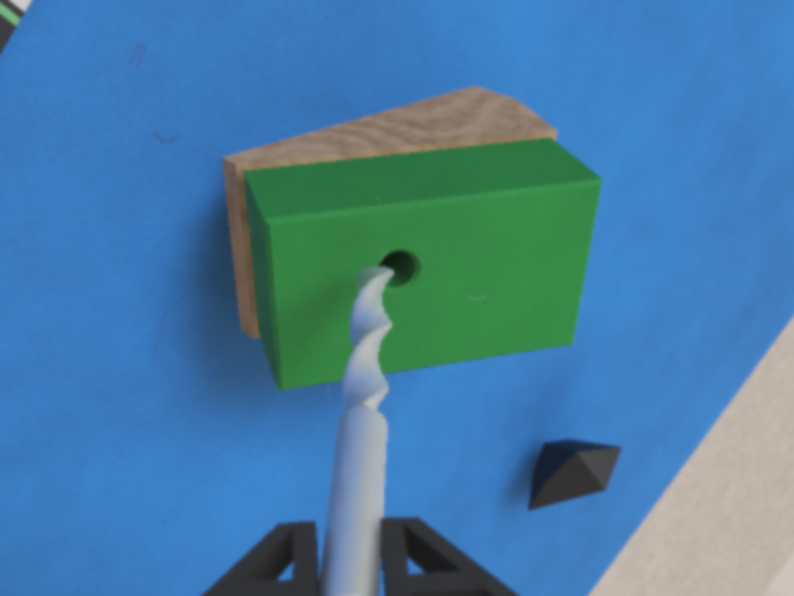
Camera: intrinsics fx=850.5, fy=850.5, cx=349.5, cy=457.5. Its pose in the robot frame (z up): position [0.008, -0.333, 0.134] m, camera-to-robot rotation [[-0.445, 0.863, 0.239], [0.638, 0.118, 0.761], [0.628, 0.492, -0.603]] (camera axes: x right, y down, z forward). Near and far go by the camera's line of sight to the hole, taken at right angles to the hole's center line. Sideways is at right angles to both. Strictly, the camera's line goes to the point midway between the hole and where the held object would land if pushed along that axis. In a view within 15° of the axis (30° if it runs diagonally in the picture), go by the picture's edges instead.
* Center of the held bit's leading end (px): [374, 274]
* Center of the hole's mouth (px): [397, 271]
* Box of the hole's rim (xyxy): [378, 253, 416, 289]
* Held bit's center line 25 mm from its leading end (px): [367, 360]
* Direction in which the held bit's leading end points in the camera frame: [0.06, -0.65, 0.75]
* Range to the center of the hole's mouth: 15.1 cm
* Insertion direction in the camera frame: [-0.25, -0.62, 0.75]
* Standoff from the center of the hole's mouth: 5.7 mm
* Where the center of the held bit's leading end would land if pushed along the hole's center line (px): [365, 259]
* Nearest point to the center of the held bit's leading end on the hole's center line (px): [407, 286]
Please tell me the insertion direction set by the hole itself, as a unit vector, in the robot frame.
[-0.24, 0.34, -0.91]
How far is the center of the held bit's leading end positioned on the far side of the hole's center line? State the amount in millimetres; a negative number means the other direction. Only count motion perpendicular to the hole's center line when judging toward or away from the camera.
-5.5
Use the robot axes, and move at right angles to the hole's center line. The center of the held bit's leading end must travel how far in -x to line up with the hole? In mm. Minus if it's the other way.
0.6
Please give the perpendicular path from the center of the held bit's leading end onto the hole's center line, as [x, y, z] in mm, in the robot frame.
[-0.6, 6.1, 2.4]
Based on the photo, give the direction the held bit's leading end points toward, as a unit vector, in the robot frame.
[-0.41, 0.54, -0.74]
